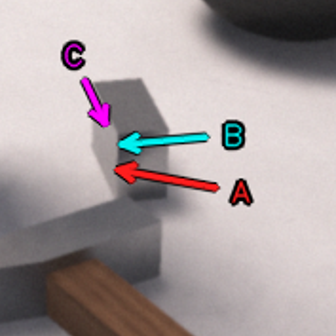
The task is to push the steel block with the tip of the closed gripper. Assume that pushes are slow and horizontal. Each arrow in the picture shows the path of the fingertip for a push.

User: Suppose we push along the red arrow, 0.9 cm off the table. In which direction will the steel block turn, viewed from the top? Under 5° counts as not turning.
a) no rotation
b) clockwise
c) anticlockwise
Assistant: b
